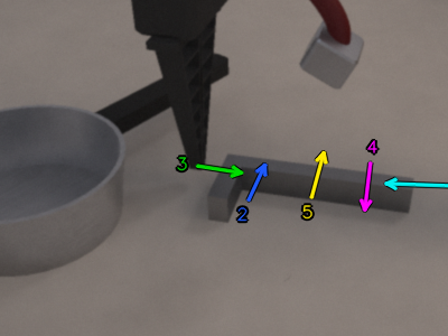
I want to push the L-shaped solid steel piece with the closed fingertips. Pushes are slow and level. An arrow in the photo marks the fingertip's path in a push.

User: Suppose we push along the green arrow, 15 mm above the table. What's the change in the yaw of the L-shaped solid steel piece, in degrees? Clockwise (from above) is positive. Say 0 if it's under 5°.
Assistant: 0
